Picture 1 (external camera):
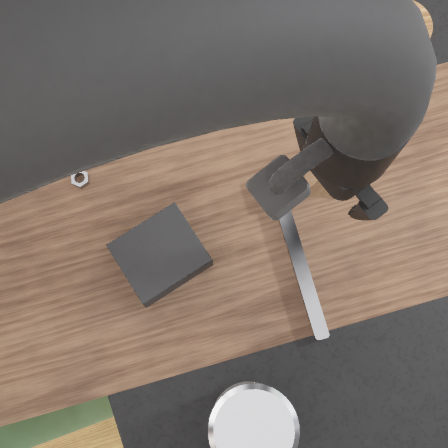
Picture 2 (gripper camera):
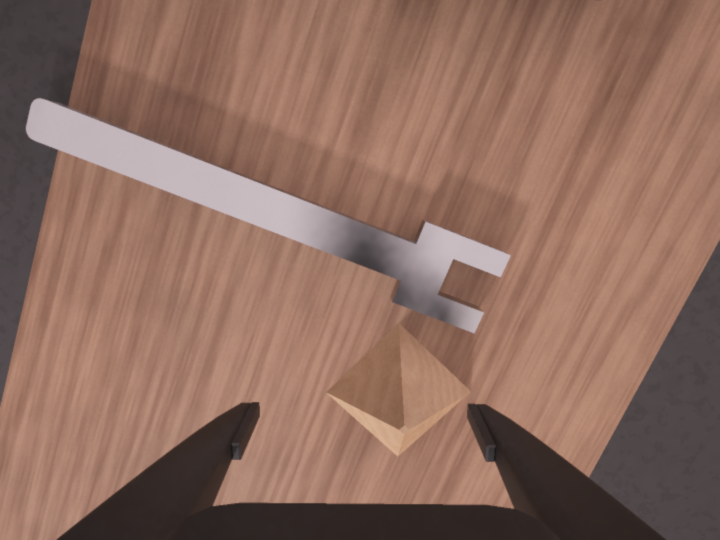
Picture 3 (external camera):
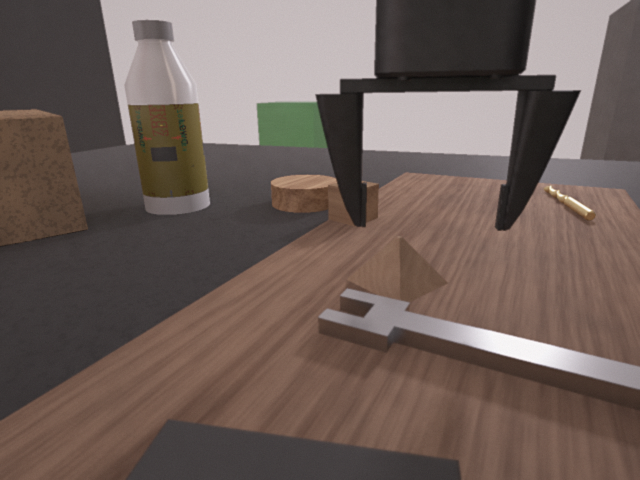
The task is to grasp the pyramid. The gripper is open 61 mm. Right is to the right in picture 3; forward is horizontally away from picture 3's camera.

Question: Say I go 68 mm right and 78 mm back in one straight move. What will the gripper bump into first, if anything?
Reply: Nothing
